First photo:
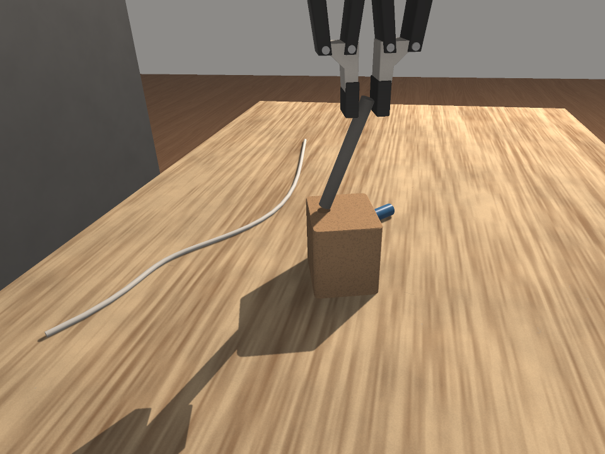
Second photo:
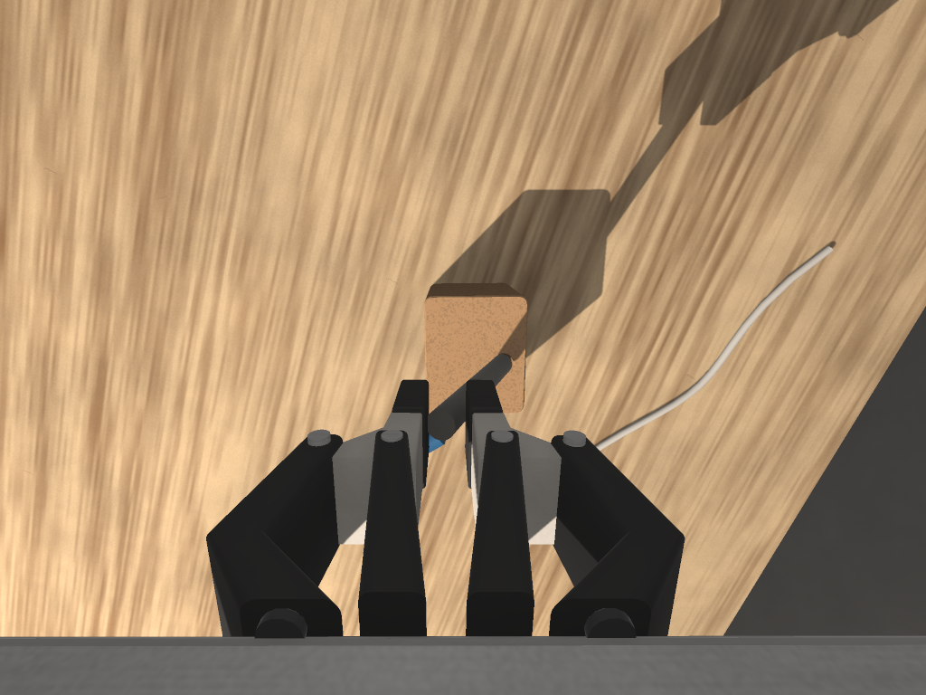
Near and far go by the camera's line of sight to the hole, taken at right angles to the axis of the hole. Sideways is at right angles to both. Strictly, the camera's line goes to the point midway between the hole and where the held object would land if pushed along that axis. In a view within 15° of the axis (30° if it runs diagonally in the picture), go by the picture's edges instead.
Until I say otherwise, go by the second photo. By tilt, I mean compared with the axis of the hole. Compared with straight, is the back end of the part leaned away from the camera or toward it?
Toward the camera
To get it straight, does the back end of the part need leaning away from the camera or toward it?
Away from the camera
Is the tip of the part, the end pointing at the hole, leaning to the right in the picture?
Yes
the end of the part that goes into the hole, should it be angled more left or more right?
left
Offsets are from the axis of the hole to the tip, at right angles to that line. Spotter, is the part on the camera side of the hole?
Yes
